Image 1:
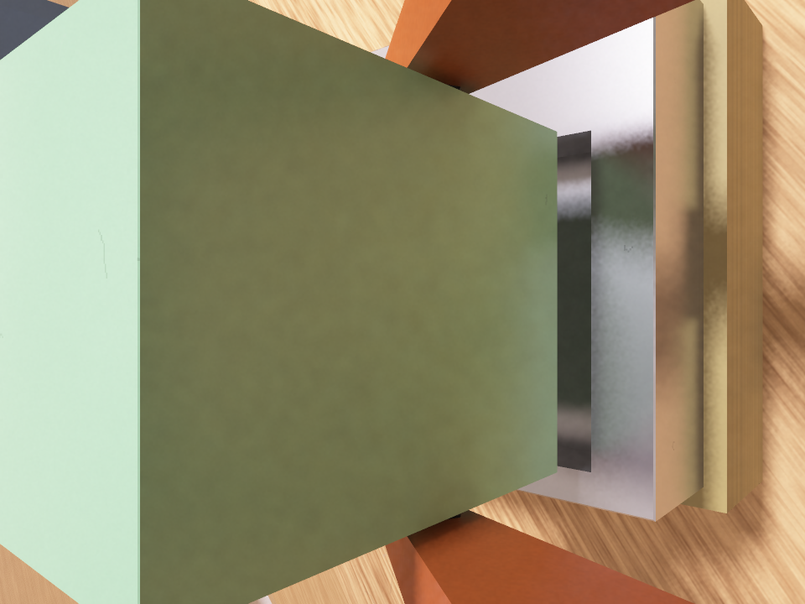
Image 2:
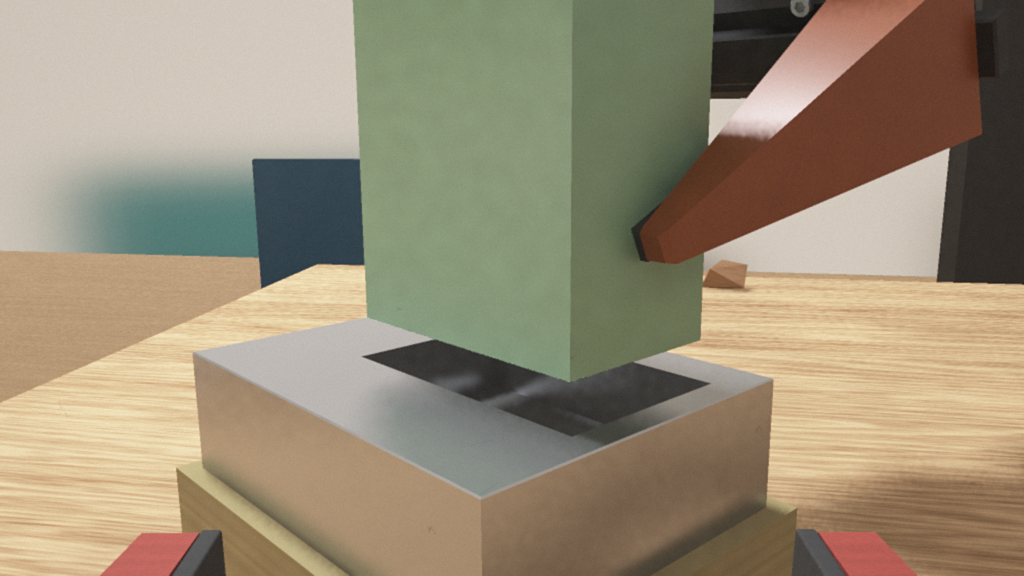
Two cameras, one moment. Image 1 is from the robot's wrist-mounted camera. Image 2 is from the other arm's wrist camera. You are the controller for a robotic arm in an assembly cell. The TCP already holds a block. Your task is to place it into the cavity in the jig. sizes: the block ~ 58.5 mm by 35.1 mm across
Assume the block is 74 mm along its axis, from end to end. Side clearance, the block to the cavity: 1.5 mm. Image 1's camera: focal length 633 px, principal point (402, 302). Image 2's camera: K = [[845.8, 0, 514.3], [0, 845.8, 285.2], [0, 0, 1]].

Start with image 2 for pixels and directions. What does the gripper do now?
It's lined up and straight, so push it straight in.
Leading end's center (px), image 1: (473, 302)
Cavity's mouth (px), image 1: (500, 301)
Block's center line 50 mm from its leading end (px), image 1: (253, 302)
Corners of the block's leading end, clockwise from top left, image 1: (403, 161), (557, 131), (557, 472), (403, 442)
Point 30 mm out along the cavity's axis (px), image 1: (401, 301)
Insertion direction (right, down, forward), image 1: [0.66, 0.00, 0.75]
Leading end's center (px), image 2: (524, 328)
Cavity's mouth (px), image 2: (526, 369)
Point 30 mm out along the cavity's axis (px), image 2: (525, 220)
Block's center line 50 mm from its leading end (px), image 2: (522, 67)
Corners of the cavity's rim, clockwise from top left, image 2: (360, 356), (496, 324), (711, 383), (572, 436)
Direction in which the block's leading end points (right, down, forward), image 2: [0.01, 0.98, 0.21]
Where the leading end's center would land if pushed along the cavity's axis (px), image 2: (524, 370)
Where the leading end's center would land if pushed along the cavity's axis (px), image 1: (497, 302)
